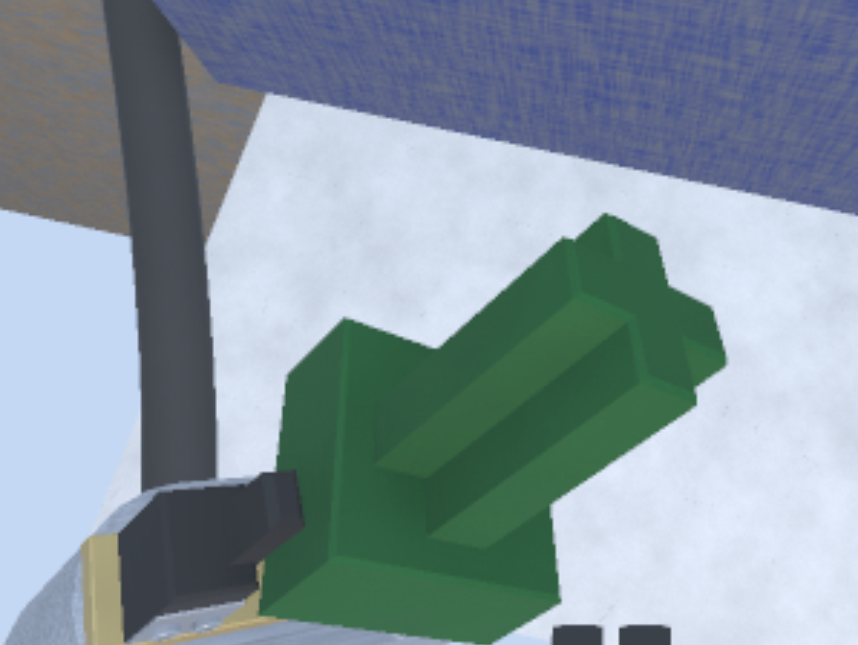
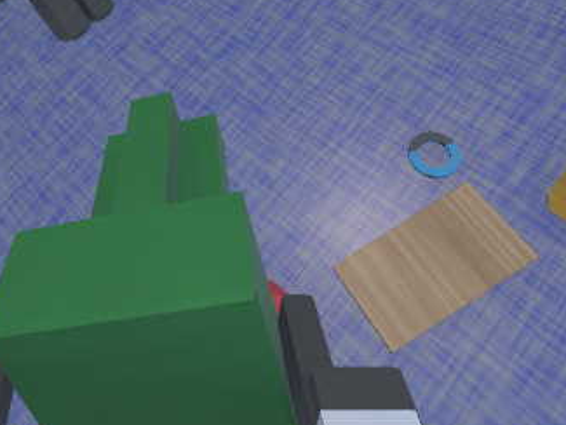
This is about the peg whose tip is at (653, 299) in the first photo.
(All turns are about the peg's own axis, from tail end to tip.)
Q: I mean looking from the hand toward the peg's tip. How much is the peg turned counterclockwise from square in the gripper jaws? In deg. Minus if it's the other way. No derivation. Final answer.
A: 16
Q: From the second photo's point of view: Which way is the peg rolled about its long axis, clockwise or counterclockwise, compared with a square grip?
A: counterclockwise
